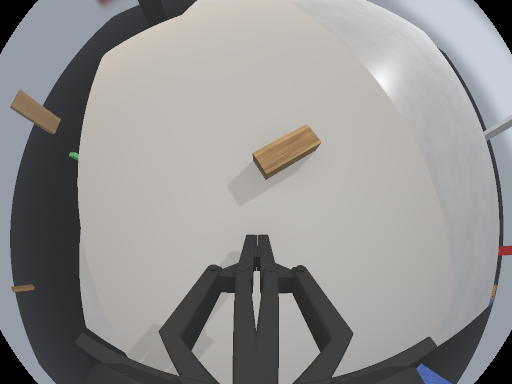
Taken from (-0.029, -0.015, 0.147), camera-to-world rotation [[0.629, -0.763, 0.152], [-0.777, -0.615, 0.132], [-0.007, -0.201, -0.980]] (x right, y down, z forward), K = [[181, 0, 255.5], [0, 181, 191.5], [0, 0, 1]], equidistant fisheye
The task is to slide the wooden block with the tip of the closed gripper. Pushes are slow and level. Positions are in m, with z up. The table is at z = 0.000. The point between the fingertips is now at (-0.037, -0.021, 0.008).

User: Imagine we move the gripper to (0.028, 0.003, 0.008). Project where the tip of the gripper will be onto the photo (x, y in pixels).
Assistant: (284, 159)

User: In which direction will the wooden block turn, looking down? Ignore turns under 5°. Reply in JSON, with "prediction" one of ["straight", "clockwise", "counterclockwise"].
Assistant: {"prediction": "clockwise"}

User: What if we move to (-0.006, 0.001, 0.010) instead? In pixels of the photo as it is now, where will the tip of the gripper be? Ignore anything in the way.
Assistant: (260, 191)

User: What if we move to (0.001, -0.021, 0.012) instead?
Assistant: (288, 202)
